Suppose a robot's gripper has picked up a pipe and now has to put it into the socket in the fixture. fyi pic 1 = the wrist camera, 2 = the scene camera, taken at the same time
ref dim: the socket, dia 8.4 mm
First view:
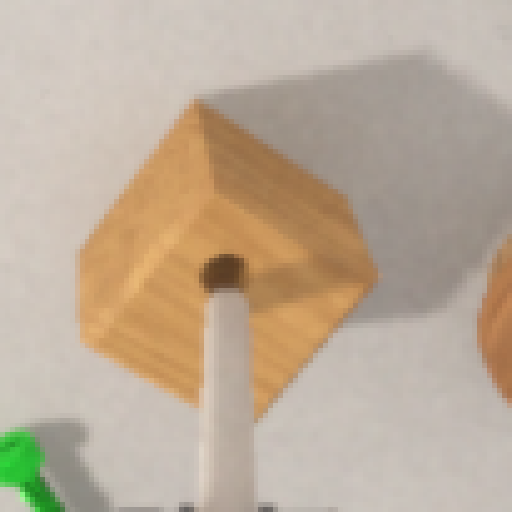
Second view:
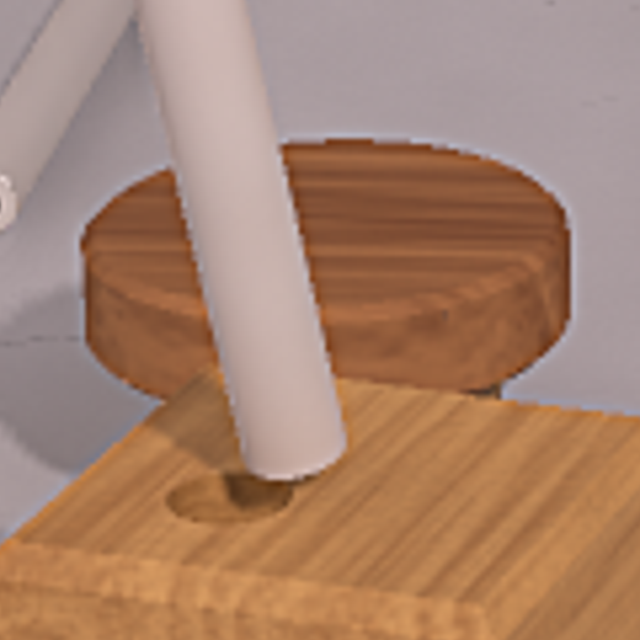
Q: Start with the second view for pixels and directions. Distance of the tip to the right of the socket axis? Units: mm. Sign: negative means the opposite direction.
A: 4.5
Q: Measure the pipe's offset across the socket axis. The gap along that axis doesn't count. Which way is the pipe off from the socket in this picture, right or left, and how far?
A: Right, 4.5 mm
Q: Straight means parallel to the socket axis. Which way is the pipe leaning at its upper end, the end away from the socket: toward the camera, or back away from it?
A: Toward the camera
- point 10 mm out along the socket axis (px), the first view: x=231, y=307
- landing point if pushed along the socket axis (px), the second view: x=297, y=488
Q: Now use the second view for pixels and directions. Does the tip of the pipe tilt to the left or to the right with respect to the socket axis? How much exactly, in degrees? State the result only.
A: right, 9°
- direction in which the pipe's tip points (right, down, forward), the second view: [0.11, 0.87, 0.48]
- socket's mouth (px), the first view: x=225, y=276
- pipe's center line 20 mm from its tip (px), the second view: x=236, y=199
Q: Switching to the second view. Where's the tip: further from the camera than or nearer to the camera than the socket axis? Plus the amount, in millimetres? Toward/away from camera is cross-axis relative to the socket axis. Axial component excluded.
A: further, 1.0 mm
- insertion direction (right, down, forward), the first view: [-0.11, -0.48, 0.87]
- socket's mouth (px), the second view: x=229, y=498
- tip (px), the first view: x=227, y=310
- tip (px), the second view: x=295, y=450
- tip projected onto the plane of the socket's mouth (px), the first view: x=225, y=301
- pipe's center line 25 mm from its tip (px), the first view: x=227, y=367
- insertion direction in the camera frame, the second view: [-0.02, 0.94, 0.33]
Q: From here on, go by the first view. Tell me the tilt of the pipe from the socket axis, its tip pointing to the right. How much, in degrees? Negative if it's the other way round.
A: 4
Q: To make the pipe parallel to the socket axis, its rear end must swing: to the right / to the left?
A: right
